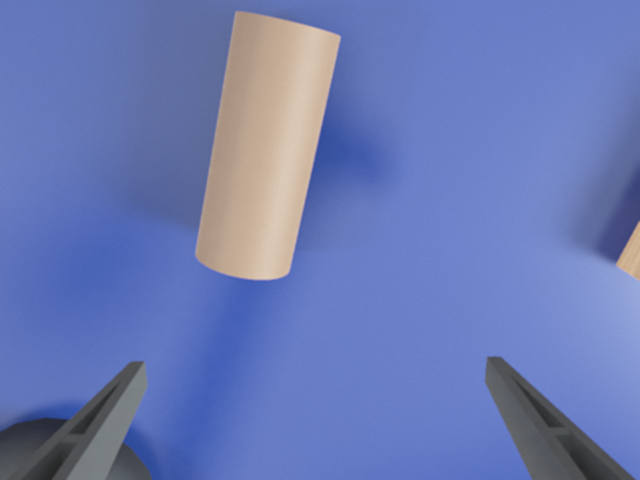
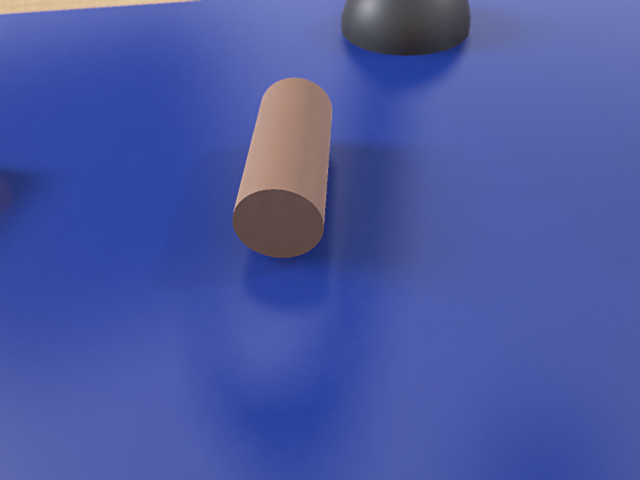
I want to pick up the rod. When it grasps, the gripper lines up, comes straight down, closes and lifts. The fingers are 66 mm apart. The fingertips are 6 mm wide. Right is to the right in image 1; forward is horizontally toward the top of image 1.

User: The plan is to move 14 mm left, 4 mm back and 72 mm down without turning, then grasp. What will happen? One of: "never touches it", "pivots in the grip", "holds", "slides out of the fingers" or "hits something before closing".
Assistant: slides out of the fingers

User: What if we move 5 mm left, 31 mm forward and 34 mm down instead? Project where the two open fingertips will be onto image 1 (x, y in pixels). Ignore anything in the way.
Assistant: [153, 184] and [432, 181]

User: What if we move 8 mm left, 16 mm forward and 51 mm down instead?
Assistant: [164, 223] and [407, 220]

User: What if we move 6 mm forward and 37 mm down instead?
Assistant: [184, 277] and [445, 274]

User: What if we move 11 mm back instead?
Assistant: [151, 421] and [481, 416]
